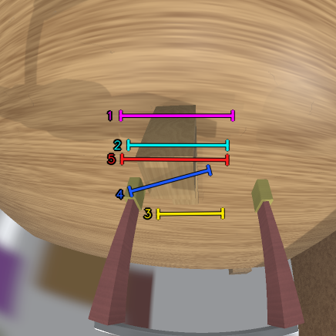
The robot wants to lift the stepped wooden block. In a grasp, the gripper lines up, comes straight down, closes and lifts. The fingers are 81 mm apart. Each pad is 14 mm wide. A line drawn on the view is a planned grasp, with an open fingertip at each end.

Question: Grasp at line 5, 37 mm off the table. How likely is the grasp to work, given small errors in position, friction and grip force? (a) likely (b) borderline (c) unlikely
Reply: a
